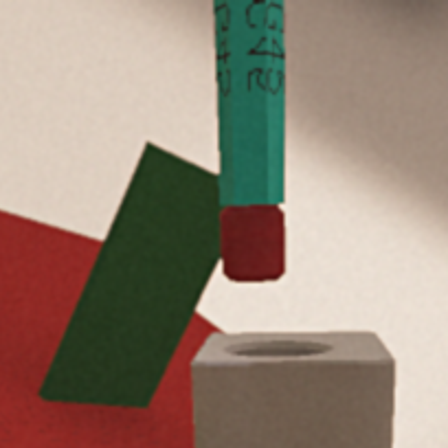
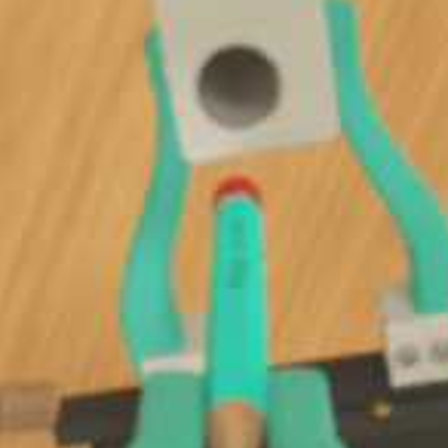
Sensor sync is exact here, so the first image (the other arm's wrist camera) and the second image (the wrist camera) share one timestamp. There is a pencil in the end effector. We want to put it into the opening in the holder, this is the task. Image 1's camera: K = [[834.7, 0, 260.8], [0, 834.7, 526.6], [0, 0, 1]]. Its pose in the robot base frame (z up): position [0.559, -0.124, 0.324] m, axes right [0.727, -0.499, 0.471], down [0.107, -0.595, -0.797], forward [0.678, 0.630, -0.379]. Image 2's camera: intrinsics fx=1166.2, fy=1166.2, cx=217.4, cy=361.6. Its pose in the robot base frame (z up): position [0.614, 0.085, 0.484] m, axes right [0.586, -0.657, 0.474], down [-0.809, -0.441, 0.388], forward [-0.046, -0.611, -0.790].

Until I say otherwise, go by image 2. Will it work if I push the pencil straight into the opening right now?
No. Move the pencil 16 mm towards the camera. Then guide it straight in.
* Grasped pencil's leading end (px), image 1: [254, 281]
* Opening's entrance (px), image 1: [277, 348]
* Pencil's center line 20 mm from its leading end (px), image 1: [251, 116]
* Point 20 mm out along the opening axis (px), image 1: [276, 212]
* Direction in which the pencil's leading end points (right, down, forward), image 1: [0.02, 0.94, 0.35]
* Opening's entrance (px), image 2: [237, 90]
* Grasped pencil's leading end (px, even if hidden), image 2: [237, 197]
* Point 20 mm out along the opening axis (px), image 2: [237, 121]
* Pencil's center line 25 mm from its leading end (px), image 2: [236, 249]
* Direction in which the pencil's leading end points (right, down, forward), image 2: [0.02, -0.47, 0.88]
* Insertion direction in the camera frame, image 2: [0.02, -0.47, 0.88]
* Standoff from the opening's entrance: 11 mm
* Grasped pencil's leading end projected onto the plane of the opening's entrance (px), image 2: [237, 176]
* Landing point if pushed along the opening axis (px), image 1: [255, 366]
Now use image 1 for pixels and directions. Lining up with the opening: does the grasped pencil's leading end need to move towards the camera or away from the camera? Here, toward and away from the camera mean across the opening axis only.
Away
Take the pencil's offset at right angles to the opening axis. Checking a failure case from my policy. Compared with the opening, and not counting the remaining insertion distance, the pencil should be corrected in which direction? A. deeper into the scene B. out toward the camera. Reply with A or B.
A
